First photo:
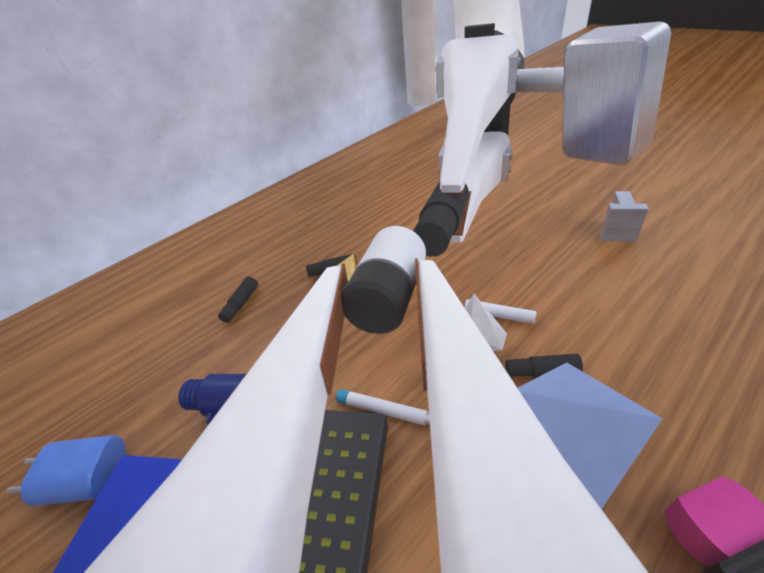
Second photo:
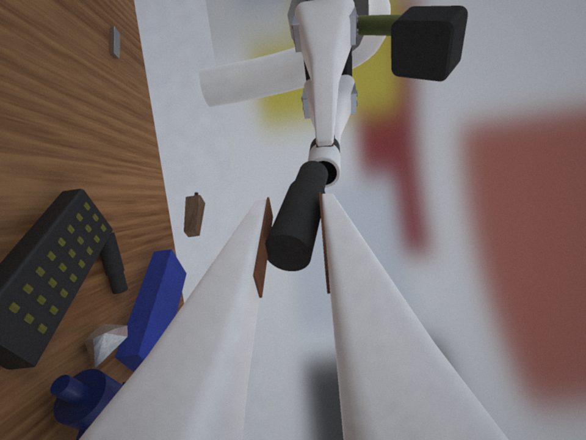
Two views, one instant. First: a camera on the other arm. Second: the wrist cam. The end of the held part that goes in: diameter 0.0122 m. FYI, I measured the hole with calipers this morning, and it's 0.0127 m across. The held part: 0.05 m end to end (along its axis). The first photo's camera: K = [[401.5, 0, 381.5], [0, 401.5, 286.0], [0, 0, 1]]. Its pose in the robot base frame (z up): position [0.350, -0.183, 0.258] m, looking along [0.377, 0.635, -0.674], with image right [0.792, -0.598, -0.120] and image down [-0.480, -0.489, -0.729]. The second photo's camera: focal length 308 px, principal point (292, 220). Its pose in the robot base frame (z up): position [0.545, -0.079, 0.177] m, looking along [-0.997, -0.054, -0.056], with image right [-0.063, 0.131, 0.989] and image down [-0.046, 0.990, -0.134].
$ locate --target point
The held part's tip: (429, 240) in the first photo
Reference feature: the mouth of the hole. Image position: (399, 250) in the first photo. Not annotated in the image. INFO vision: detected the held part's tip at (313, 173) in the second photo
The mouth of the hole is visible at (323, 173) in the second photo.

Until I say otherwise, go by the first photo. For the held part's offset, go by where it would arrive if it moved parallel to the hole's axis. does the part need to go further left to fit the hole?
yes

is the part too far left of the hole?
no

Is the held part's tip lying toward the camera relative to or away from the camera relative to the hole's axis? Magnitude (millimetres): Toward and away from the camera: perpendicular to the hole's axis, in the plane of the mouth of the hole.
0.3 mm away

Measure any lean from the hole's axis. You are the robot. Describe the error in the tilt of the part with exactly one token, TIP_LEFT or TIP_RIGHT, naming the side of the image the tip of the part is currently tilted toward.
TIP_LEFT

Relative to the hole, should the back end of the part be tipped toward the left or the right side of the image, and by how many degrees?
Toward the left side, 2.4 degrees

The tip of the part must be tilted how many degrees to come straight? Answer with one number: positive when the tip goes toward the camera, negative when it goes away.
-5.1°

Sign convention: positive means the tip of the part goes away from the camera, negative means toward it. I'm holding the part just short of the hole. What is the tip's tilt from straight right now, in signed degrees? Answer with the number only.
-5.1

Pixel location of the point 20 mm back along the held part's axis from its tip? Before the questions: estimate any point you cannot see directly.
(440, 218)

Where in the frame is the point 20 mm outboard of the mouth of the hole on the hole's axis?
(413, 220)

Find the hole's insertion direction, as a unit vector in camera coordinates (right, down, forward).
[-0.27, 0.57, -0.78]

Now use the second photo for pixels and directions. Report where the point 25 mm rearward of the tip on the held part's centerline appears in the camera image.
(302, 206)

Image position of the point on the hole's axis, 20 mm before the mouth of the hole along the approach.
(321, 196)

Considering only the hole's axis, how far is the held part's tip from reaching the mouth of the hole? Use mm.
12.6 mm

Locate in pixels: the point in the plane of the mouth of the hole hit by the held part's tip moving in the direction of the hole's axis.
(315, 160)

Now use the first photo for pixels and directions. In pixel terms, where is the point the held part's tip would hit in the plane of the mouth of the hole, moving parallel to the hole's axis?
(422, 260)
